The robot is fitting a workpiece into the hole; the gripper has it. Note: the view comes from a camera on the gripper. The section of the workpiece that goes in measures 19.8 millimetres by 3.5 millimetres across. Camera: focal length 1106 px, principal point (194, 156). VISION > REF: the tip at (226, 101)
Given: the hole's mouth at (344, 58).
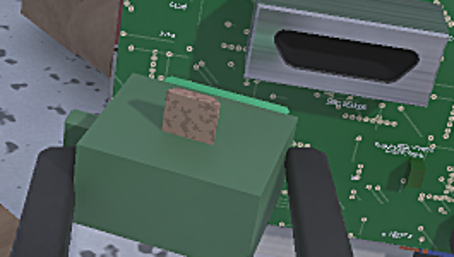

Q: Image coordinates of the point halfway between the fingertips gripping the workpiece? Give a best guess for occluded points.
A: (182, 156)
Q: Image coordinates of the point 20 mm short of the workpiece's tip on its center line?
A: (187, 166)
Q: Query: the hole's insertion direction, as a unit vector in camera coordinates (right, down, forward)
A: [0.08, -0.55, 0.83]
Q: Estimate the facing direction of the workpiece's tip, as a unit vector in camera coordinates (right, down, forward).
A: [0.30, -0.50, 0.82]
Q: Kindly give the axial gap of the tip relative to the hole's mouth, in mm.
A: 7.2 mm
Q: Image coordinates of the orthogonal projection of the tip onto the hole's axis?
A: (346, 81)
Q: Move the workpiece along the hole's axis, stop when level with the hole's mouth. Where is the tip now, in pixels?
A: (229, 77)
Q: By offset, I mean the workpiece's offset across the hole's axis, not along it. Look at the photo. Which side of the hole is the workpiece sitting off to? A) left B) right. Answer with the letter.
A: A
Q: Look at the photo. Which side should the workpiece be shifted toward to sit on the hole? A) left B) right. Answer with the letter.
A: B
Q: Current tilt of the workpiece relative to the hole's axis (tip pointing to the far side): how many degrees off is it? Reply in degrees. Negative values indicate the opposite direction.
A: 3
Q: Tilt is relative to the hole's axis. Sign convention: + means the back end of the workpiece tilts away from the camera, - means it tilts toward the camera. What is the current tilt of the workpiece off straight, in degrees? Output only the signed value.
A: -3
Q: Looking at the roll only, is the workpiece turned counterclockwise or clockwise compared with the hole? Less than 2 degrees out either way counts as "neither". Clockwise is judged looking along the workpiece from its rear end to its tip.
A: neither
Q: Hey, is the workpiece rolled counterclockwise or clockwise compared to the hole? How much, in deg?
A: counterclockwise, 1 degree
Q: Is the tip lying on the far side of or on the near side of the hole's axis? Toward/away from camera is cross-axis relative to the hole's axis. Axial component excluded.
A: far side
